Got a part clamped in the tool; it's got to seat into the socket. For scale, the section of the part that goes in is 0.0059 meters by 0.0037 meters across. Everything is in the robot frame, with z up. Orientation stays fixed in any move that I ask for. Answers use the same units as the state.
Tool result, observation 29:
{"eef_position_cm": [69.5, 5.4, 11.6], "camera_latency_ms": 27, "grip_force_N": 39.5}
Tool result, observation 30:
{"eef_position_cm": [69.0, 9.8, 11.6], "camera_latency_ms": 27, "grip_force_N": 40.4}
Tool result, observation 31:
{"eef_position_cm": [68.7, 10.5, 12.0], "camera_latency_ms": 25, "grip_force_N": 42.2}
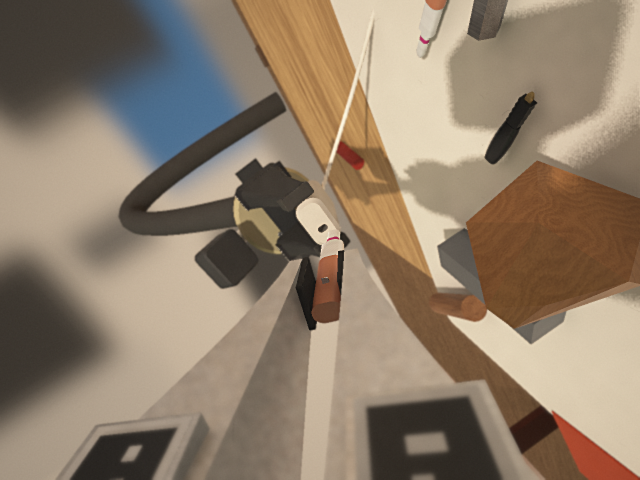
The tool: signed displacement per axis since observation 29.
[-0.8, 5.1, 0.4]

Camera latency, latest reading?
25 ms

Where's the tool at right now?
[68.7, 10.5, 12.0]
